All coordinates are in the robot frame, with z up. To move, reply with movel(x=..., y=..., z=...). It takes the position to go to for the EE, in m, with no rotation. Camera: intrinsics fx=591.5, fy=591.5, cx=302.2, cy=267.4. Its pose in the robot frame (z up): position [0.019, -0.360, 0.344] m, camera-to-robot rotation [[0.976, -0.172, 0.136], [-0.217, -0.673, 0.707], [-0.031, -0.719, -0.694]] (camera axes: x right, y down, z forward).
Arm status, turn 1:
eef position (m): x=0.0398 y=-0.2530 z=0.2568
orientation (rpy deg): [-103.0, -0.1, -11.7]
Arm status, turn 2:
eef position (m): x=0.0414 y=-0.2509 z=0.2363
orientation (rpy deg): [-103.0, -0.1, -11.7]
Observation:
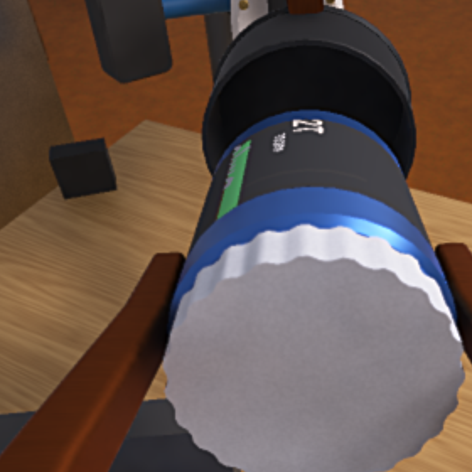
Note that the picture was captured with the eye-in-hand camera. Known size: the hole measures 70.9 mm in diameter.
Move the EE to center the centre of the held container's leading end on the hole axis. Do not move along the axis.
movel(x=0.0412, y=-0.2499, z=0.2457)
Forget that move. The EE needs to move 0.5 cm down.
movel(x=0.0414, y=-0.2509, z=0.2313)
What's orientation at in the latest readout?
[-103.0, -0.1, -11.7]
